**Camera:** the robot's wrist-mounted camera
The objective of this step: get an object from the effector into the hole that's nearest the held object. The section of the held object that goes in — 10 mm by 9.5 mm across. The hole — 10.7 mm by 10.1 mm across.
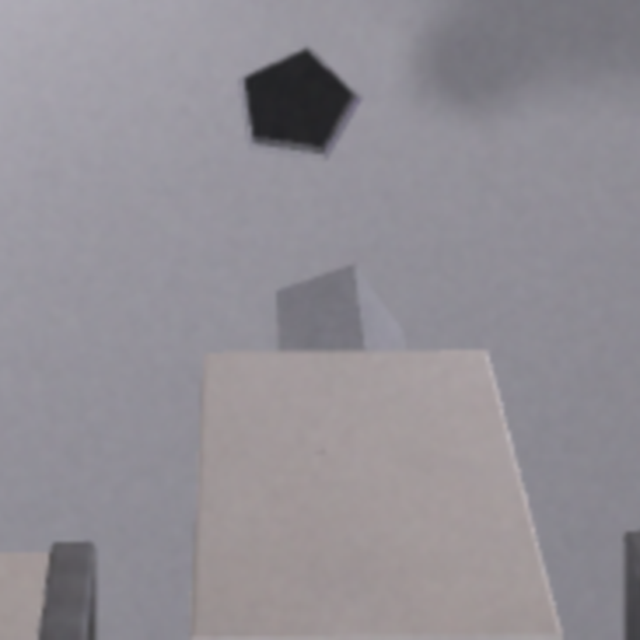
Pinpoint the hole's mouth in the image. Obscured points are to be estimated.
(296, 107)
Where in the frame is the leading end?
(333, 328)
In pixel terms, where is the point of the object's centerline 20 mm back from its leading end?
(347, 479)
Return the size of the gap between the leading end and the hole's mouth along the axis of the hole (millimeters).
30.0
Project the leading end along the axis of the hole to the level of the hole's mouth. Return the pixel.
(312, 105)
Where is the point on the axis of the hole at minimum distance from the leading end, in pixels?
(314, 330)
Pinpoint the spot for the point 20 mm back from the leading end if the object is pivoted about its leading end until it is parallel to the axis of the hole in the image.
(353, 539)
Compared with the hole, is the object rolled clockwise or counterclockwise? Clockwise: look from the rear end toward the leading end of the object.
clockwise
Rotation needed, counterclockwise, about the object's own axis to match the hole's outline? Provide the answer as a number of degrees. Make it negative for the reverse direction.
7
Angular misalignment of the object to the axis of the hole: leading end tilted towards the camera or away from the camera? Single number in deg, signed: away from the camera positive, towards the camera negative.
12
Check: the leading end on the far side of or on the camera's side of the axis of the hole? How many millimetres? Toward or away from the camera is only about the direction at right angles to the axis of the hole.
0.0 mm
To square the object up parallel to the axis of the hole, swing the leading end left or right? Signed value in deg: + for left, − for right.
0
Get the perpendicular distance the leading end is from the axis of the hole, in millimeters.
1.5
